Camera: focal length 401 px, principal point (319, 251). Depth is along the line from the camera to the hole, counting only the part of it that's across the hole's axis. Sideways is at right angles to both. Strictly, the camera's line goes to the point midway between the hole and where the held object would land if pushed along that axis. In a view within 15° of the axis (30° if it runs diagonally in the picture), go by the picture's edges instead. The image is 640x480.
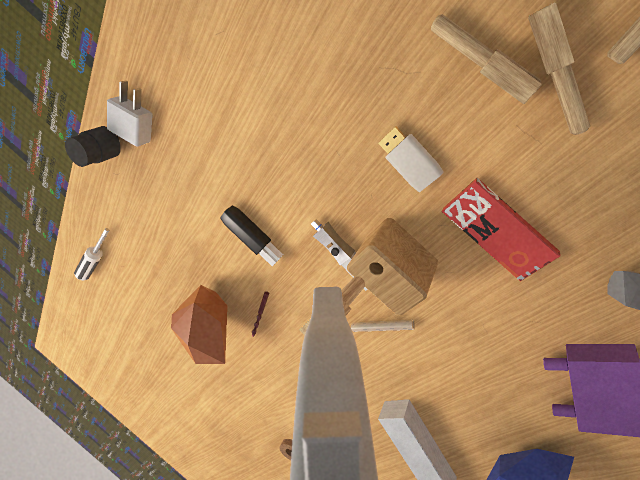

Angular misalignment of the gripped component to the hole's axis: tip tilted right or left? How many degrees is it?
right, 5 degrees
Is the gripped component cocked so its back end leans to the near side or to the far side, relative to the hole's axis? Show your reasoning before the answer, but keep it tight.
If it were straight, the gripped component would be seen about 40° from end-on
It's seen about 30° from end-on
Its back end leans 40 - 30 = 10° to the near side, so its tip points to the far side
Answer: near side
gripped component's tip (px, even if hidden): (358, 282)
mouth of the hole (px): (376, 268)
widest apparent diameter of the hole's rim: 15 px
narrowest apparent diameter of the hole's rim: 12 px
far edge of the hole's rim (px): (373, 273)
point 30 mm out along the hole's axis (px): (359, 297)
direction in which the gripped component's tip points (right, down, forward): [0.42, -0.31, 0.86]
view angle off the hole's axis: 37 degrees
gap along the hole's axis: 18.6 mm
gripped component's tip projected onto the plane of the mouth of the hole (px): (369, 265)
